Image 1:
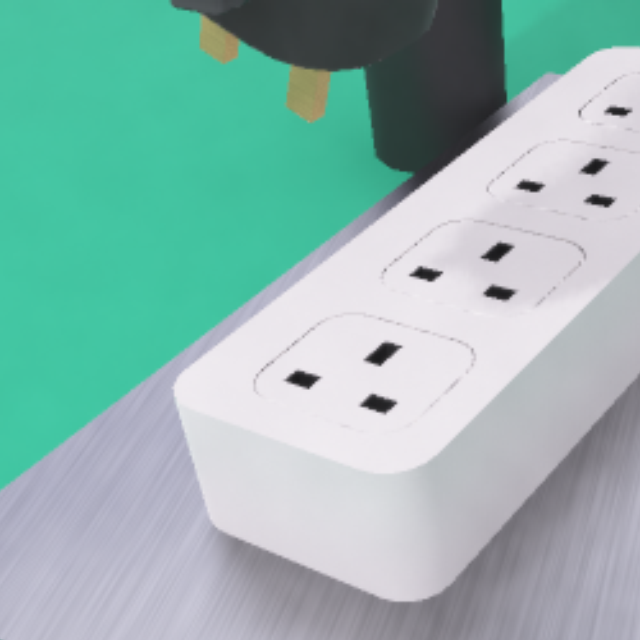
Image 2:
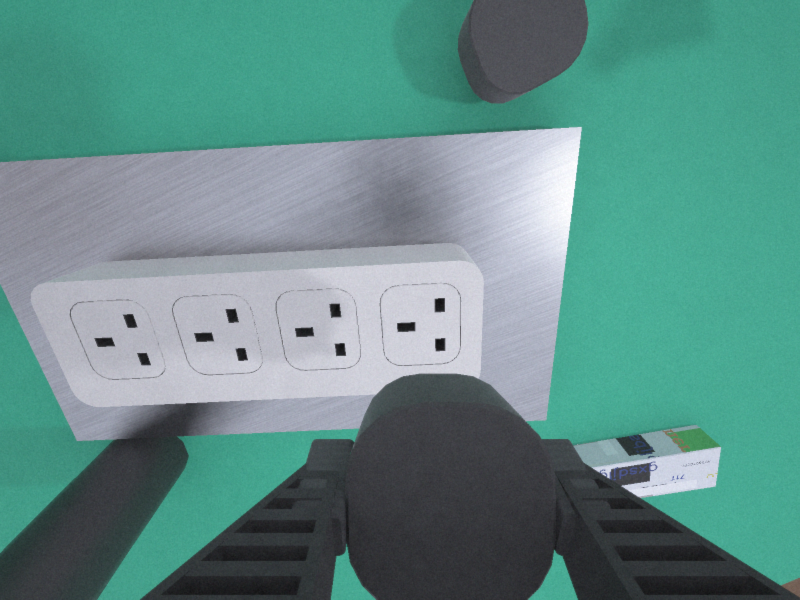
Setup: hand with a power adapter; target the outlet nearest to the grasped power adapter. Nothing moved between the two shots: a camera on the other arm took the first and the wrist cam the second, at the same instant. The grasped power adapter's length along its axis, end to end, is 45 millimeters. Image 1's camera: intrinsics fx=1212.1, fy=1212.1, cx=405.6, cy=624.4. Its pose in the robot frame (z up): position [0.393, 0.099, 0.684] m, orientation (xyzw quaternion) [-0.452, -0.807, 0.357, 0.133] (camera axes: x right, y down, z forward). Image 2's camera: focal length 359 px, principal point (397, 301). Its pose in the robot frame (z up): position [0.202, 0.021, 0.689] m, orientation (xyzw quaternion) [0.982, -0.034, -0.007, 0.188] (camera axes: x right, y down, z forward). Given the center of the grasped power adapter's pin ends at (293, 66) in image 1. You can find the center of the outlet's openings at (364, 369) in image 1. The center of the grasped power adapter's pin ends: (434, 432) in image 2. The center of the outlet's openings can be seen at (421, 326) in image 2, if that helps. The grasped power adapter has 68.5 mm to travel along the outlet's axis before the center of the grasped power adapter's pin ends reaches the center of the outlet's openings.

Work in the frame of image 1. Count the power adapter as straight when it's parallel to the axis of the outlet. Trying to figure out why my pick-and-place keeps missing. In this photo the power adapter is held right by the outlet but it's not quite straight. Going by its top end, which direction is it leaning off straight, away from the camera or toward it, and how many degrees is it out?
Toward the camera, 14°
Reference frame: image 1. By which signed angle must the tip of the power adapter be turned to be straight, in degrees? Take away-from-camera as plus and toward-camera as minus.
-14°
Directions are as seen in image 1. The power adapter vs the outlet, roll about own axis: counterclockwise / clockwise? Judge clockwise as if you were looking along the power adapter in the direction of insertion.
clockwise
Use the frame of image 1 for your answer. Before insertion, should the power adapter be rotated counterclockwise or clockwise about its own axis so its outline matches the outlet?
counterclockwise
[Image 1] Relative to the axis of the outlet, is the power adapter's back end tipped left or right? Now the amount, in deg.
16 degrees right
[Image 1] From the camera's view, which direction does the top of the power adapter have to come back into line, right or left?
Left
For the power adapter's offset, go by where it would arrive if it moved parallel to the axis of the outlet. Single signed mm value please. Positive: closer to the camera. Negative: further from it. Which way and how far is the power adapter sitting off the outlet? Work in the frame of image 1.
-4.1
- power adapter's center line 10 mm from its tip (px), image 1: (299, 17)
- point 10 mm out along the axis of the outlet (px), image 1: (358, 332)
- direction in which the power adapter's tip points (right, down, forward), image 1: [-0.20, 0.53, 0.82]
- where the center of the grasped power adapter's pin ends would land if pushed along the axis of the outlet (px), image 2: (421, 337)
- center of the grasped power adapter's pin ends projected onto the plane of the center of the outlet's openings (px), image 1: (343, 363)
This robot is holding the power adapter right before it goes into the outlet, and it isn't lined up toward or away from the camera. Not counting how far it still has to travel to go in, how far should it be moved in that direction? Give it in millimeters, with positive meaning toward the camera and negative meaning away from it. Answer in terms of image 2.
+6.1 mm
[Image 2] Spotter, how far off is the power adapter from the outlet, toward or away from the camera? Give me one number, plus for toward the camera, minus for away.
-6.1 mm
